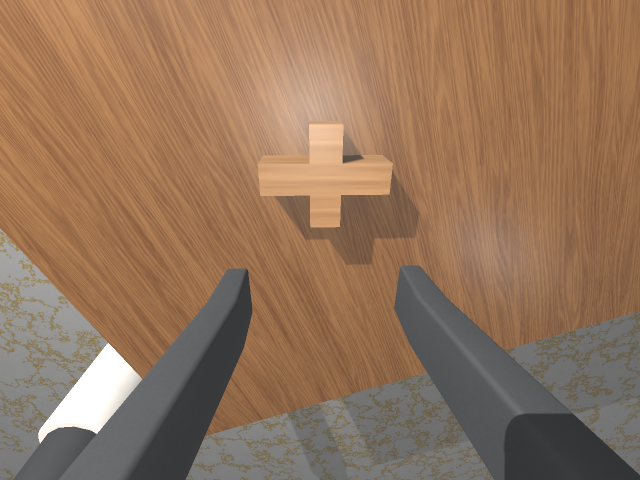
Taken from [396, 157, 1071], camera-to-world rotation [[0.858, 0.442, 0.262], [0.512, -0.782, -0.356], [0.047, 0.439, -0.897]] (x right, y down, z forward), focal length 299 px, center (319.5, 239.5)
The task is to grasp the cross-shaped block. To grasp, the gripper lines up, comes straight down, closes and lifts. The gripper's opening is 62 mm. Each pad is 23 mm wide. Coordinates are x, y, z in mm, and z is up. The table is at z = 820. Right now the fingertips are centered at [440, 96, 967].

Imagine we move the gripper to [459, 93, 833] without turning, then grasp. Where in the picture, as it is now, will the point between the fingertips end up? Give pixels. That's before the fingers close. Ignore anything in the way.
[331, 208]

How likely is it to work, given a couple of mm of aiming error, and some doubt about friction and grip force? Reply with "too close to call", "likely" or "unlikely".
likely

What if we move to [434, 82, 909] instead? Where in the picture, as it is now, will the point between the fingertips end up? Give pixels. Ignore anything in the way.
[298, 246]

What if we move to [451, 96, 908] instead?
[333, 239]
